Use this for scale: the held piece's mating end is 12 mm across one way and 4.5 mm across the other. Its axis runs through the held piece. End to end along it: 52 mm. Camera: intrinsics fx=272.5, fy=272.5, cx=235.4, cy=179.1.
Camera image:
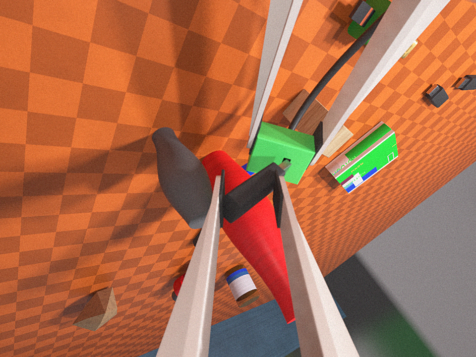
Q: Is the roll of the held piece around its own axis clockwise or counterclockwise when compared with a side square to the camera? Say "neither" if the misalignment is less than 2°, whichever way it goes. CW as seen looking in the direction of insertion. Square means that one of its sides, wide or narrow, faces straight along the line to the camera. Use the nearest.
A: Counterclockwise
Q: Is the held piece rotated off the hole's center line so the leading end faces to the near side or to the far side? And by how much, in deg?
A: 12° to the far side
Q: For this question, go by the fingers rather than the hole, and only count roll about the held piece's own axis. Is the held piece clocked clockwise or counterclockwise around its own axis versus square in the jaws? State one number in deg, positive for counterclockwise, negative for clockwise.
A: -23
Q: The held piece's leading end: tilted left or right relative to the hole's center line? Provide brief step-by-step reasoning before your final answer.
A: Leading end at (285,167)
50 mm back along its center line: (231,207)
If it were straight, that would be at (282,235)
The difference has a component of 52.0 px left
At about 2.03 px/mm, that's 52.0 / 2.03 = 25.6 mm
Its rear end leans asin(25.6 / 50) = 31° that way, so its leading end points right
=> Right
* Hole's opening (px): (284,165)
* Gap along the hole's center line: 3.9 mm
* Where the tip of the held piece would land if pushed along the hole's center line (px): (285,163)
